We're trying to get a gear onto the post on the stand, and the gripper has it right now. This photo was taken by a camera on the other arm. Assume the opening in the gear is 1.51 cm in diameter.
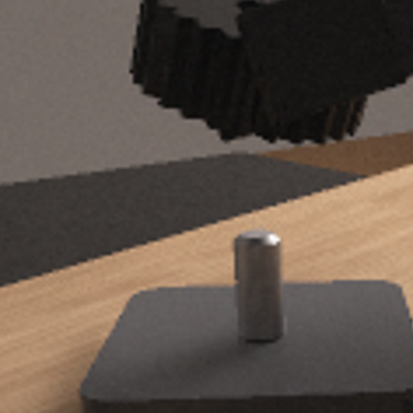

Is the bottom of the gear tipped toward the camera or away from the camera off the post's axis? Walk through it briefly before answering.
If it were straight, the gear would be seen about 85° from end-on
It's seen about 72° from end-on
Its rear end leans 85 - 72 = 13° toward the camera, so its bottom points away from the camera
Answer: Away
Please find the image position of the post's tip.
(256, 233)
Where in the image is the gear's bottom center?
(246, 95)
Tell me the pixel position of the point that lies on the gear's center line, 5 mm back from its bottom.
(251, 76)
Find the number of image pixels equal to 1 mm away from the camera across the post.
0.8
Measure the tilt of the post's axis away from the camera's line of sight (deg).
77°
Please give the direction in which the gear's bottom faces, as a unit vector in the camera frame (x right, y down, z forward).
[-0.24, 0.82, 0.52]
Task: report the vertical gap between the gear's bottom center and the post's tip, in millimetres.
39.5 mm
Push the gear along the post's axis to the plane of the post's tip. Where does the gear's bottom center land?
(255, 245)
